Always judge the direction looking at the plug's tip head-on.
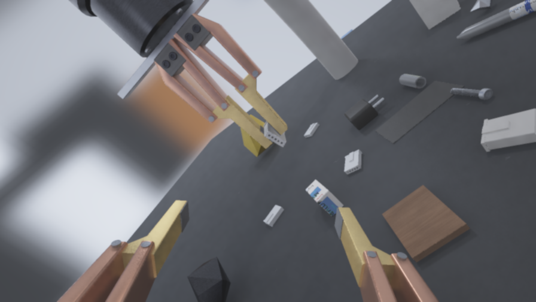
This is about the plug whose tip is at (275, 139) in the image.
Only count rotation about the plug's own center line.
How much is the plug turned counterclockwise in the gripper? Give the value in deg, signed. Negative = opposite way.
13
